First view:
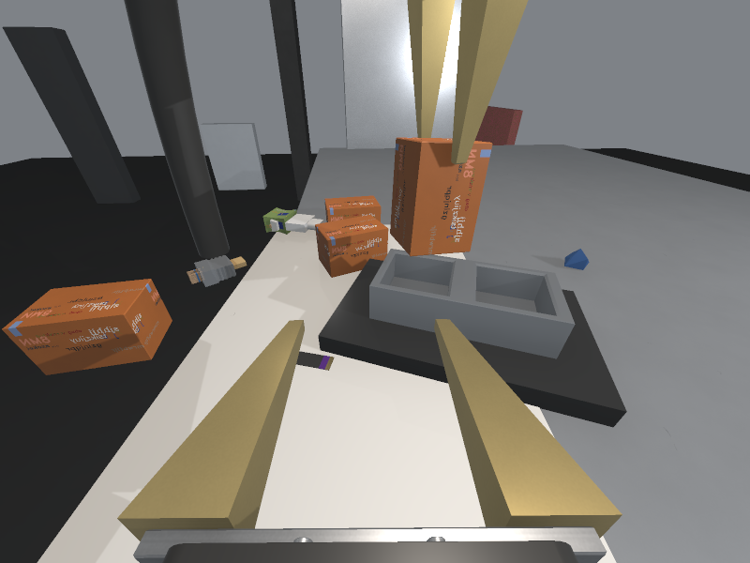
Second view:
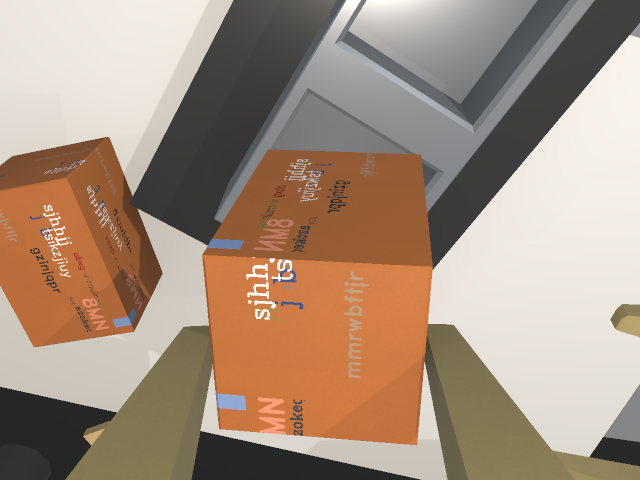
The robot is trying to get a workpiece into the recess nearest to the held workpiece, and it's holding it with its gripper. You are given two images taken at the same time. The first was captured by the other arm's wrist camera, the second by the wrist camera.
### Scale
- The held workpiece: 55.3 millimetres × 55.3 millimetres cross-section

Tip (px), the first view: (427, 242)
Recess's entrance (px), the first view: (418, 270)
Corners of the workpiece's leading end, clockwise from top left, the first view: (390, 234), (440, 231), (468, 251), (410, 256)
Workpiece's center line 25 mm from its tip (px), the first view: (430, 216)
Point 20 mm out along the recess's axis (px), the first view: (420, 253)
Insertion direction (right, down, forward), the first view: [0.00, 0.83, 0.56]
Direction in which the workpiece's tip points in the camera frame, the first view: [-0.03, 0.88, 0.48]
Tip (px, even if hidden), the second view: (342, 221)
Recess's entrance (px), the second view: (334, 194)
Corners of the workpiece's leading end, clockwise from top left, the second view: (270, 150), (418, 155), (409, 286), (275, 278)
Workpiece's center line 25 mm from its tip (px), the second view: (336, 250)
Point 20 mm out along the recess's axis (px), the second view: (333, 215)
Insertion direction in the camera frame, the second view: [0.04, -0.48, 0.88]
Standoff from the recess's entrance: 32.5 mm
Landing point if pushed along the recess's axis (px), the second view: (343, 186)
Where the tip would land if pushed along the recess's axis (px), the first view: (423, 272)
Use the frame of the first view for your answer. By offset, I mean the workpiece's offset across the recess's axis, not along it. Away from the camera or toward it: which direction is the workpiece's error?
Toward the camera.
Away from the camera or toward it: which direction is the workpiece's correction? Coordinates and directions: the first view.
Away from the camera.
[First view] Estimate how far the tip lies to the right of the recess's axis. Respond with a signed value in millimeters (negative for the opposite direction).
+5.1
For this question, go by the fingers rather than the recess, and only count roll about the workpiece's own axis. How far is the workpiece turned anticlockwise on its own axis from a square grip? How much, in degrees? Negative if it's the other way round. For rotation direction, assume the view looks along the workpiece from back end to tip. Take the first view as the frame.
0
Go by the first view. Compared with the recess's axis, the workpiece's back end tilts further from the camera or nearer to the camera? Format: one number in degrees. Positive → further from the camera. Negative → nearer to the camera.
+5
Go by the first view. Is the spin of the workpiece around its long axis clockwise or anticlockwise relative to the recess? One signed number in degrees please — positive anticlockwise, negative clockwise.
+32
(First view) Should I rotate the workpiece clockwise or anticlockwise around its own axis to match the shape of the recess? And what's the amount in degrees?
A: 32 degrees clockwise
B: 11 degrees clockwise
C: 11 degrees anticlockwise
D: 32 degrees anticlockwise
A
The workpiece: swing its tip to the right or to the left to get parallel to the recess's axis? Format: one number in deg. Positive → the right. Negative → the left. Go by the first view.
+1
